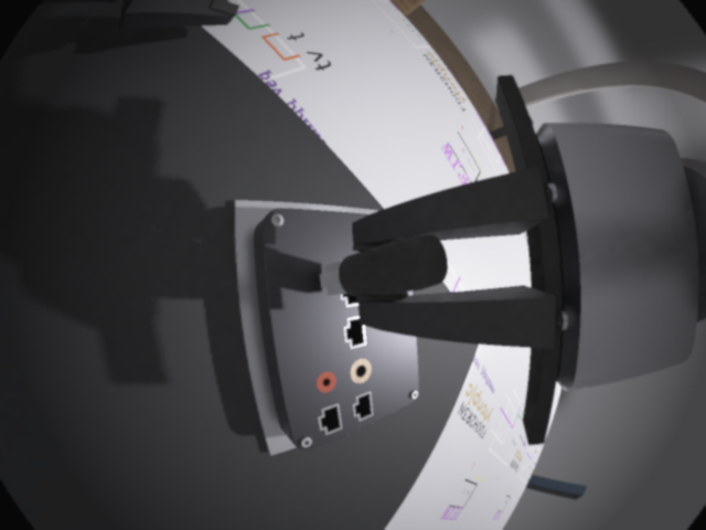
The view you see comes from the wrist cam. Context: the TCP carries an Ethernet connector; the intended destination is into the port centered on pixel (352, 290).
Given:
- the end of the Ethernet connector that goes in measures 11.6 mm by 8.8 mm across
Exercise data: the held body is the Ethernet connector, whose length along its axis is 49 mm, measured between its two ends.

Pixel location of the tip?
(332, 279)

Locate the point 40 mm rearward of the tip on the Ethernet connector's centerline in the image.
(406, 264)

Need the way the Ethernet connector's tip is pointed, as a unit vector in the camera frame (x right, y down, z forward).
[-0.59, 0.13, 0.80]

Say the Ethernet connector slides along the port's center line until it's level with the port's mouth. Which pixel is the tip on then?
(327, 280)

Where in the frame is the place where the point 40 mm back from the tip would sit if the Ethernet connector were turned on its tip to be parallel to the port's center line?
(407, 271)

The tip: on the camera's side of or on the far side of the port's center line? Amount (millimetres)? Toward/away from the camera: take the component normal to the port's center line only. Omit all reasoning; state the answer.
camera's side, 12 mm

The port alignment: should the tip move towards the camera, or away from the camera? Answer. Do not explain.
away

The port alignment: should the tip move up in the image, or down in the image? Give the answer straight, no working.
down

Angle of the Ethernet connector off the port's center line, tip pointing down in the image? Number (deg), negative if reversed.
3

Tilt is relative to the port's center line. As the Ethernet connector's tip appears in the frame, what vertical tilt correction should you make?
Tip tilted up
